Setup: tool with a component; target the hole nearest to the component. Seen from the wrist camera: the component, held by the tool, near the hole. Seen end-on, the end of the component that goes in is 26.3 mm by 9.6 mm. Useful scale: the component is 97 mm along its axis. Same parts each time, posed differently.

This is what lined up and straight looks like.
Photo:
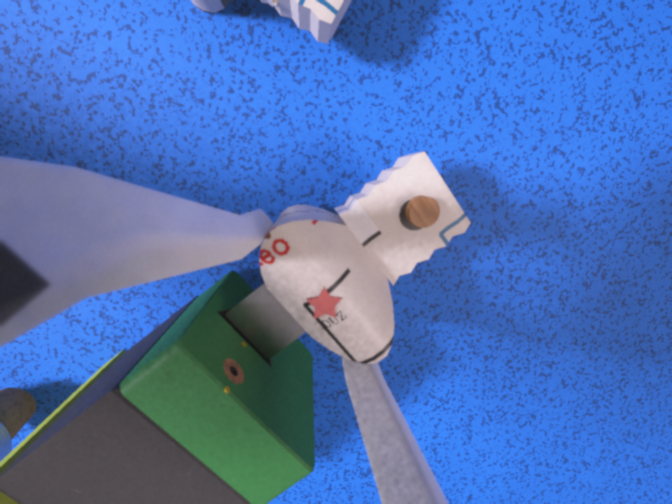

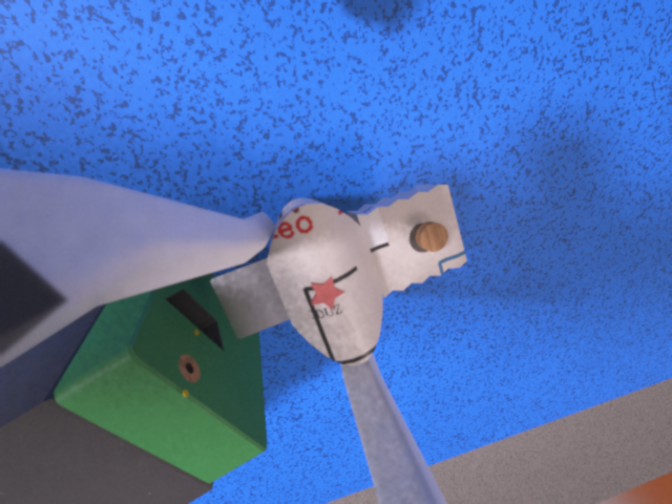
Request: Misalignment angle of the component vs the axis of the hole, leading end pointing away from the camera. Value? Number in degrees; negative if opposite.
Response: -6
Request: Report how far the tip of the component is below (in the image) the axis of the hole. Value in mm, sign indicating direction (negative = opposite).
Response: +2
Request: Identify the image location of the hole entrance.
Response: [198, 315]

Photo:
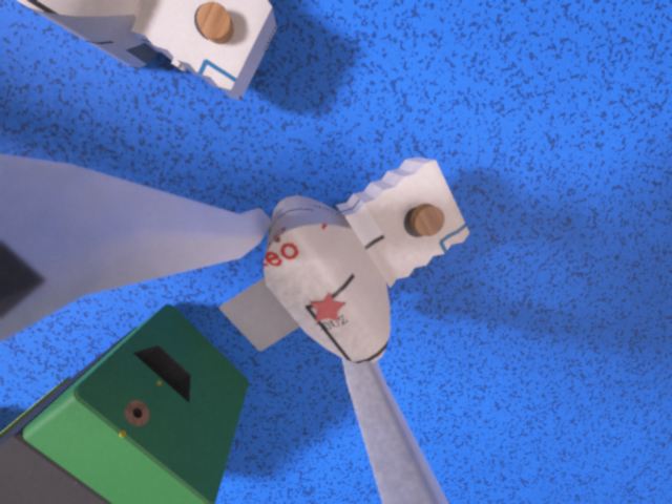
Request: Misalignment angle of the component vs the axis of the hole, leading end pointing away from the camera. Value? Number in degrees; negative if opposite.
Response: -1
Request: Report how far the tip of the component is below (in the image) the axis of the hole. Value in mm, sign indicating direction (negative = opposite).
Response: +4
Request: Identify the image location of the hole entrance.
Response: [168, 369]

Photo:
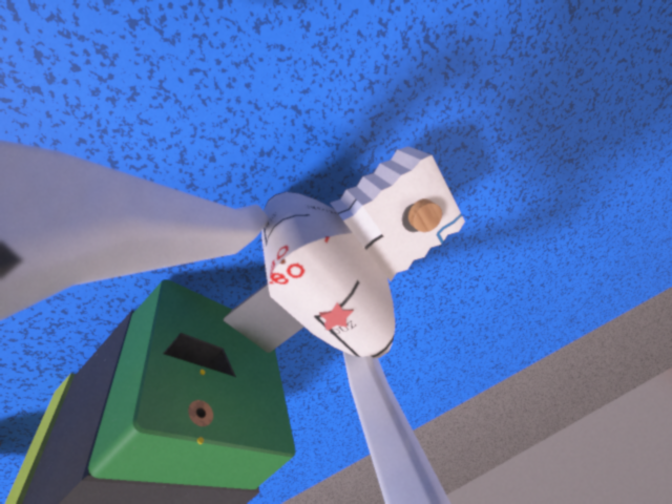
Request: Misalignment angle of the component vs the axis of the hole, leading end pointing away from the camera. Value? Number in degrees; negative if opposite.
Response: -5
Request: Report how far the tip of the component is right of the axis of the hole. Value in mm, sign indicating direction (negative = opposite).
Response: +6
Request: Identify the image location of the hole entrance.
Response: [202, 353]
